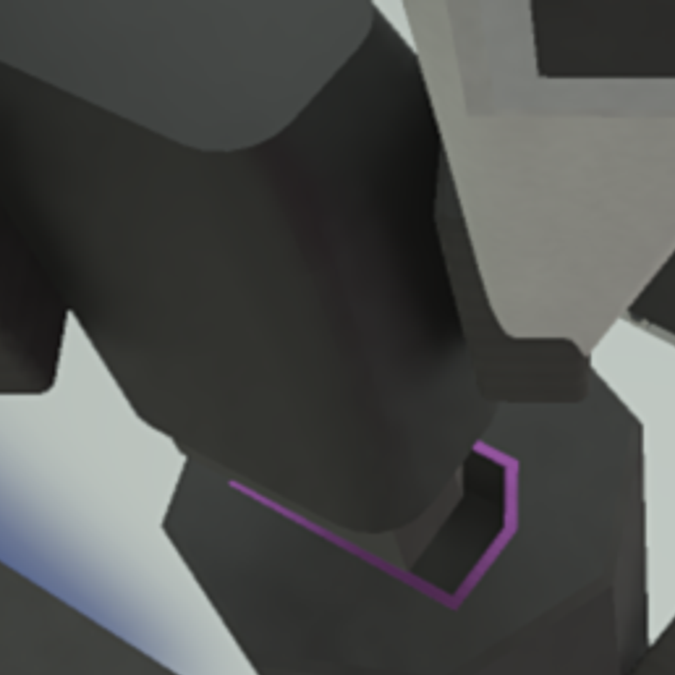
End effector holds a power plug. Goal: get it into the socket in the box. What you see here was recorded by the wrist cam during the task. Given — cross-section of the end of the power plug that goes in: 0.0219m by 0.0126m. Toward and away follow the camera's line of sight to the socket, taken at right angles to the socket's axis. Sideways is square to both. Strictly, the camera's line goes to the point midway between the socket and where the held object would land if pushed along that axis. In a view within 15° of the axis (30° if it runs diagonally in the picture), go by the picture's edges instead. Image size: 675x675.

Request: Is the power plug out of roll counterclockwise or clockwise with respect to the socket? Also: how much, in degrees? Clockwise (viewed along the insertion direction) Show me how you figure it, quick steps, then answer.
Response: Across its tip, its midline runs from [291, 513] to [382, 395]
Matched to the socket, that would run from [289, 511] to [384, 397]
So it's rolled about 2° counterclockwise
Answer: counterclockwise, 2°
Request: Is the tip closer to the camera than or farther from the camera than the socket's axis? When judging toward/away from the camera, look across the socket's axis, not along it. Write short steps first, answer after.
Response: Tip at [338, 453], socket at [390, 482]
Gap along the axis ≈ 7.9 mm
Pushed straight in, it lands at [359, 505]
Its miss has a component of 11.6 px closer to the camera
Scale that way ≈ 9.75 px/mm
Offset = 11.6 / 9.75 = 1.2 mm
Answer: closer
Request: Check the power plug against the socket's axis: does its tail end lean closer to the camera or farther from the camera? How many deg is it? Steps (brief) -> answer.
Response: Tip at [338, 453]
30 mm back along its center line: [227, 175]
If it were straight, that would be at [221, 164]
The difference has a component of 12.1 px closer to the camera
At about 12.23 px/mm, that's 12.1 / 12.23 = 1.0 mm
Its tail end leans asin(1.0 / 30) = 2° that way, so its tip points farther from the camera
Answer: closer, 2°
